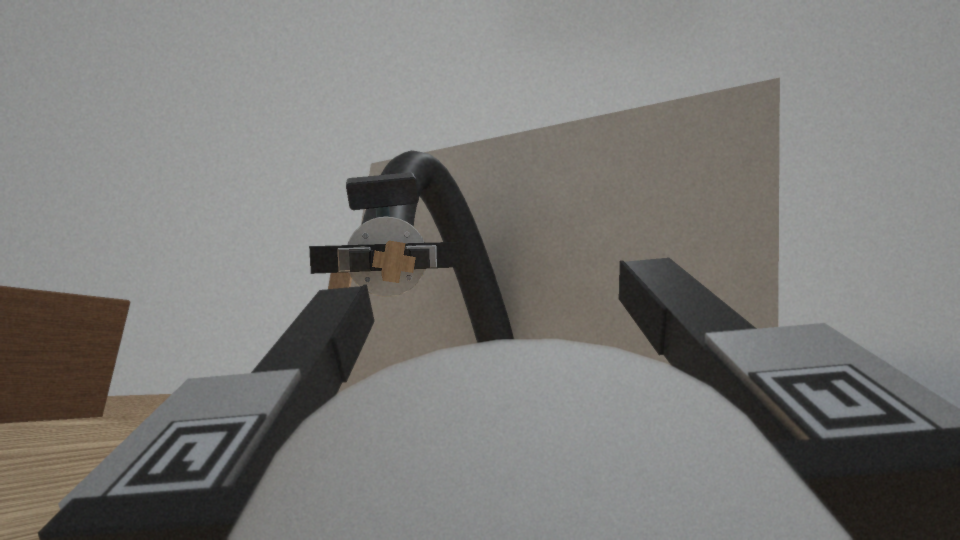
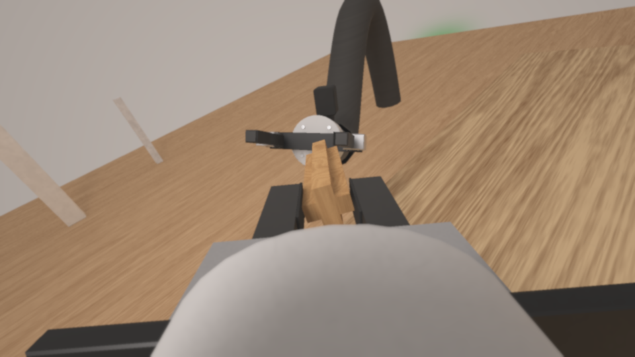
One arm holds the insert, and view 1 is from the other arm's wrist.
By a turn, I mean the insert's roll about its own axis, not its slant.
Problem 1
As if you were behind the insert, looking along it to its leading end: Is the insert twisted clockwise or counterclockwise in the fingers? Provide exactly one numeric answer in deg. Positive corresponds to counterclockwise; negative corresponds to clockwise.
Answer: 11

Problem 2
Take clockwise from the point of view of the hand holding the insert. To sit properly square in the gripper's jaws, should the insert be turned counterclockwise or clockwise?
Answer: clockwise

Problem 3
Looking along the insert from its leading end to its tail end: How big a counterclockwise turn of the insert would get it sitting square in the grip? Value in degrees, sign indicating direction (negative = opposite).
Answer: 11
